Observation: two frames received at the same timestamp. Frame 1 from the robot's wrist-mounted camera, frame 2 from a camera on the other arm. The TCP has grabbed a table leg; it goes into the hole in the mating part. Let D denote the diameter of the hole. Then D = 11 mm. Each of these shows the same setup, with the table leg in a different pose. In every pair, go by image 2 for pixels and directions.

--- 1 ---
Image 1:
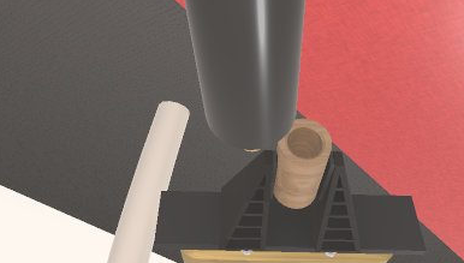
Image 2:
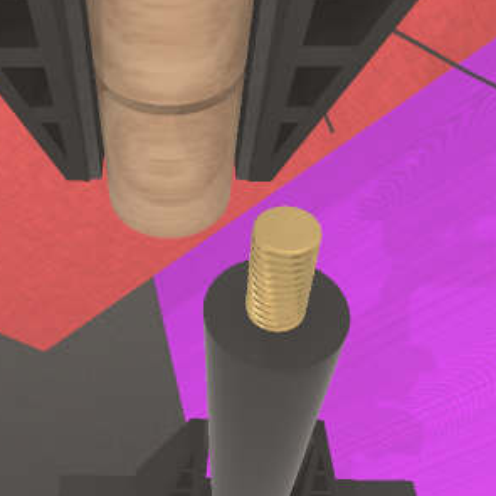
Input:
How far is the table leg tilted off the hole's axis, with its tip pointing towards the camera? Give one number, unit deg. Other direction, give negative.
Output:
-6
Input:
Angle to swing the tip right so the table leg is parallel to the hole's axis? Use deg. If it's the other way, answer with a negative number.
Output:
4
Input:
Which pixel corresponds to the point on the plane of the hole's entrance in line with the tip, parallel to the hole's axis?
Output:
(293, 201)
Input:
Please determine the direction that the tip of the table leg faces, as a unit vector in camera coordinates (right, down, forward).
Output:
[-0.07, -0.65, -0.76]

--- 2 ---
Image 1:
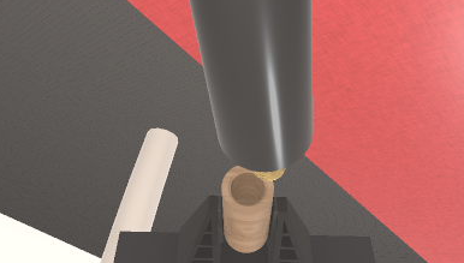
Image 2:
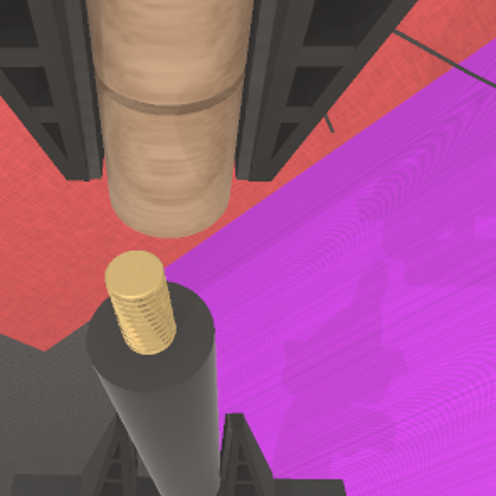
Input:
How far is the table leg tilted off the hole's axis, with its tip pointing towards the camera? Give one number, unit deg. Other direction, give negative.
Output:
-1
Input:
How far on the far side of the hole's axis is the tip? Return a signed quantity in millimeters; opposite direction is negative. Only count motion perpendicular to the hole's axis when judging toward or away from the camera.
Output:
-1.6
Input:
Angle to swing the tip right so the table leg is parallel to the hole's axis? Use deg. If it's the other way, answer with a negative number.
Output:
6
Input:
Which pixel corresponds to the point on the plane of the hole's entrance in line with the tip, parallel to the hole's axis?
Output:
(127, 201)
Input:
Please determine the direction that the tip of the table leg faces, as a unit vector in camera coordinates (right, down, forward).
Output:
[-0.14, -0.57, -0.81]

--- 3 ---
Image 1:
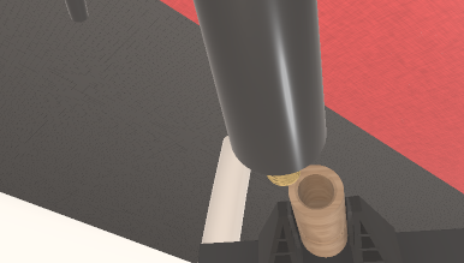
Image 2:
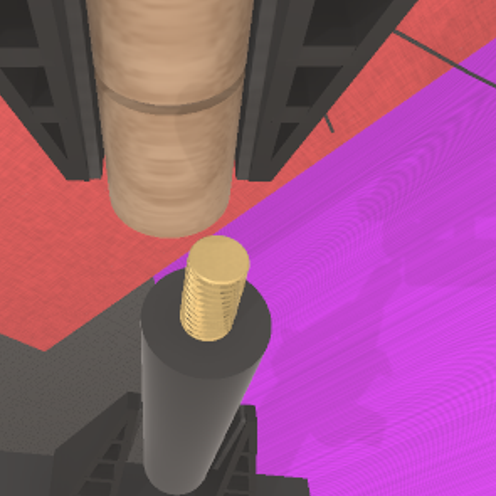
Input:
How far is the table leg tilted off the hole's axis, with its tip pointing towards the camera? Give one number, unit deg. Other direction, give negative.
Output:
1
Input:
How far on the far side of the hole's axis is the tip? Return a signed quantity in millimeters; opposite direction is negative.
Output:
-0.2
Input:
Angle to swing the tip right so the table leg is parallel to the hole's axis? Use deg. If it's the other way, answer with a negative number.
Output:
-3
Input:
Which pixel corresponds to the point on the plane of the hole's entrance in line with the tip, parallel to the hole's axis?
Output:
(226, 195)
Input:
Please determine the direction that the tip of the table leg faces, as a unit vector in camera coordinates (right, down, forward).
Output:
[0.03, -0.55, -0.83]

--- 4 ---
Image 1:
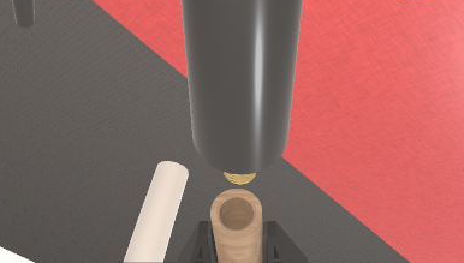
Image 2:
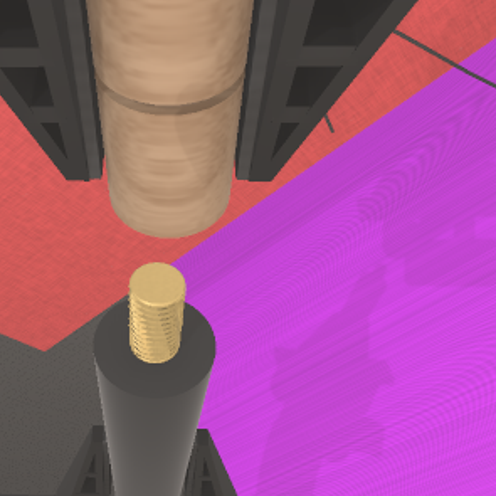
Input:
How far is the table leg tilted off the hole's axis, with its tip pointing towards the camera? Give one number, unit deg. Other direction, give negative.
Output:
-4
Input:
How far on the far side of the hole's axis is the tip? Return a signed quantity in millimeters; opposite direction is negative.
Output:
0.6
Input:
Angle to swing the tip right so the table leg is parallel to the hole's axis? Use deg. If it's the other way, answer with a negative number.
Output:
-3
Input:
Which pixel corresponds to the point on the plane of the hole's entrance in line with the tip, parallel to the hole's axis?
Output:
(154, 188)
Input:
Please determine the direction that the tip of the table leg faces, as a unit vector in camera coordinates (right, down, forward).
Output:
[0.02, -0.62, -0.78]

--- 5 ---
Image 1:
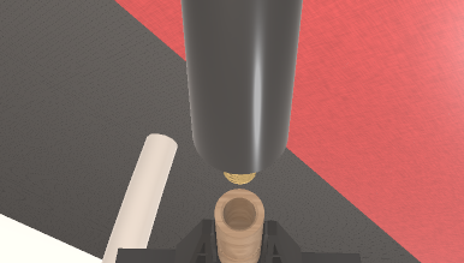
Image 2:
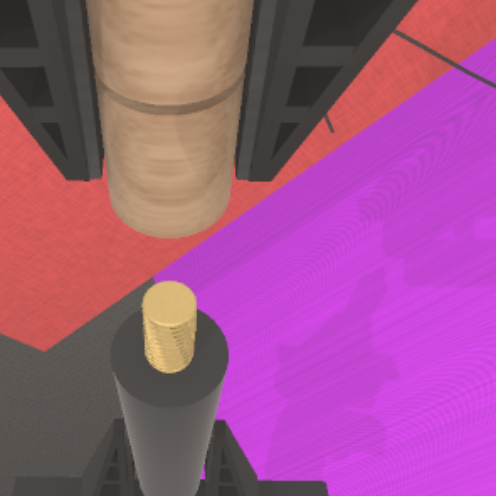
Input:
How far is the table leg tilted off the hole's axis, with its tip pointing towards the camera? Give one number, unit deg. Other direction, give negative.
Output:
0
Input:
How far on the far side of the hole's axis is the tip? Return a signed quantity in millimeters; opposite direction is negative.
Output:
0.0
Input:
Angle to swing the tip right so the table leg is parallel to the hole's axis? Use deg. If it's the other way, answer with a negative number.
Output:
0
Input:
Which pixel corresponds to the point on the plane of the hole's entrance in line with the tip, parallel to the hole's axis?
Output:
(169, 191)
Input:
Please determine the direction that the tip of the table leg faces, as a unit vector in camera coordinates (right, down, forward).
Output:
[-0.03, -0.56, -0.83]
